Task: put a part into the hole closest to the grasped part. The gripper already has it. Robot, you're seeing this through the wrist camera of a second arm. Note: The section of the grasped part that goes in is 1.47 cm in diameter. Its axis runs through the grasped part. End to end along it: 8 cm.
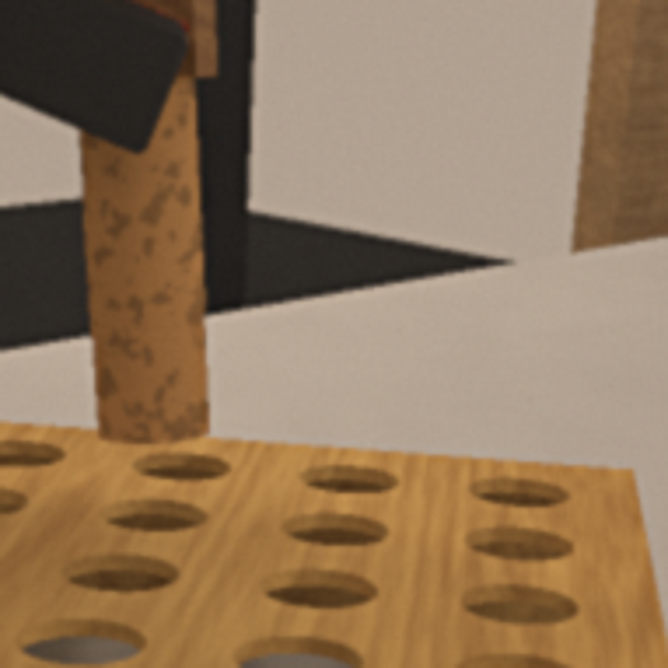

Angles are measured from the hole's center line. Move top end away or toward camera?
toward
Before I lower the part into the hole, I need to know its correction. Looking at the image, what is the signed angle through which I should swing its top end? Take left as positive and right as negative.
-4°
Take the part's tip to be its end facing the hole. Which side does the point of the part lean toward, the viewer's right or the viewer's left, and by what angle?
The viewer's right, 4°
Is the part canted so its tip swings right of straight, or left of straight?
Right
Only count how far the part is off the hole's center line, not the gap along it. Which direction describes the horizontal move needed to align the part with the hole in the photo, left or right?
Left
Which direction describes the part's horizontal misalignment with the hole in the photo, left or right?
Right
